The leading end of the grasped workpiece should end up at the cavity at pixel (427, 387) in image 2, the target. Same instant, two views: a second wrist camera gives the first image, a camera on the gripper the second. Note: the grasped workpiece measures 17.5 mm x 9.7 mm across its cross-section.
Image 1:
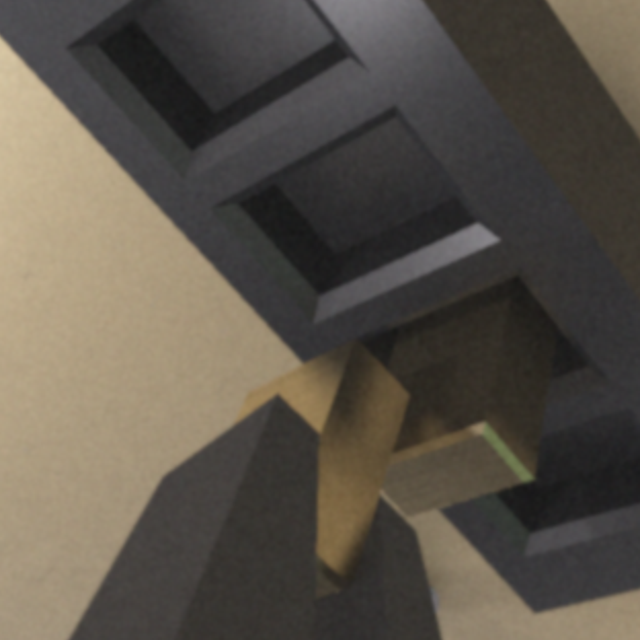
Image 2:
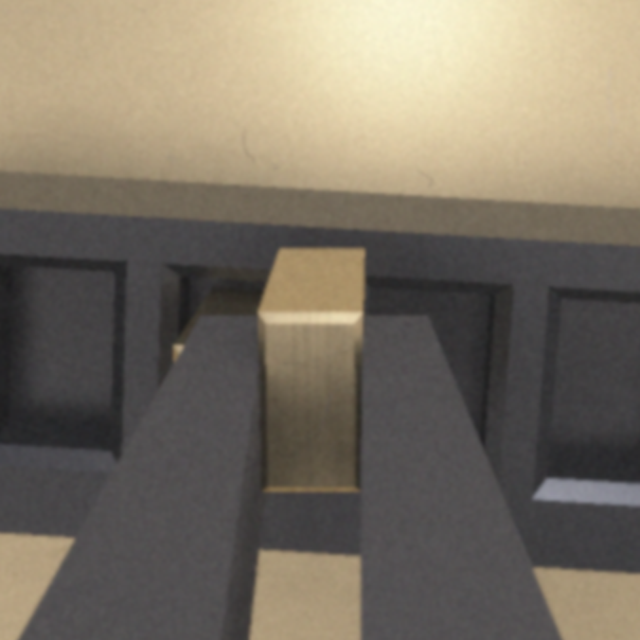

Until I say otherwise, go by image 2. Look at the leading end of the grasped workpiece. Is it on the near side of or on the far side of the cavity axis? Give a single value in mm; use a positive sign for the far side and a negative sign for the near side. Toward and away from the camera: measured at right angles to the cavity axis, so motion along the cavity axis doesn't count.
-10.3
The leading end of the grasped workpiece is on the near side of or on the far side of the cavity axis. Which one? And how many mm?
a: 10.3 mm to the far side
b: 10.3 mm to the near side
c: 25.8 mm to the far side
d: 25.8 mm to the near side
b
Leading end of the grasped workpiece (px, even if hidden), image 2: (322, 320)
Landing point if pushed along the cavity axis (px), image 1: (348, 331)
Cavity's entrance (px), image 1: (350, 223)
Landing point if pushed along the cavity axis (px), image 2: (328, 299)
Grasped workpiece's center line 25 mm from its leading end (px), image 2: (312, 392)
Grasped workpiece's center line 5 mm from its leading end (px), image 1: (317, 418)
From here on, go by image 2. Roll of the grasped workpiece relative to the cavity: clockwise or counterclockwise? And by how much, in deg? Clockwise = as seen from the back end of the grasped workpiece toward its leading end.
Counterclockwise, 3 degrees
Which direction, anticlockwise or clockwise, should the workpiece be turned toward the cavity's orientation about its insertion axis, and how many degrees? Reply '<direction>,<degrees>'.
clockwise,3
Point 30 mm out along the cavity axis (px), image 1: (277, 410)
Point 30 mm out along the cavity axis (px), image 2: (432, 480)
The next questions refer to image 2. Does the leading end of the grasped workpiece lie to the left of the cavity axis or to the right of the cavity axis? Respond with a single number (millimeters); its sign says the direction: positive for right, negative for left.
-13.2
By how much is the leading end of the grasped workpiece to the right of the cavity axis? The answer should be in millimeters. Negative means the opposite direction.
-13.2
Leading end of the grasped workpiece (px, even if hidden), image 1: (328, 389)
